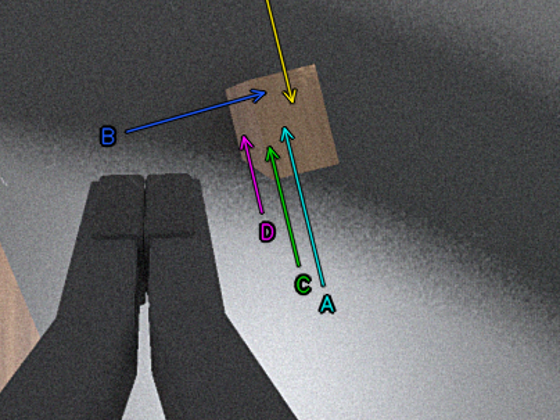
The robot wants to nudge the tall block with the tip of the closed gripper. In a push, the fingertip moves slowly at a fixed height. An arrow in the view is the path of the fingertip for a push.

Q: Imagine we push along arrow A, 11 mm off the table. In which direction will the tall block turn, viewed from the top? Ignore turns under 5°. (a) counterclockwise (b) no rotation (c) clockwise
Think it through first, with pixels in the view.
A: The push goes from (323, 285) to (284, 128).
In the view, it goes mostly up.
The center of mass is at (272, 120). Projected to the push's height, it's at (261, 119).
The push's line passes right of the center of mass.
Pushing up, right of the center of mass, turns it counterclockwise.
Answer: a
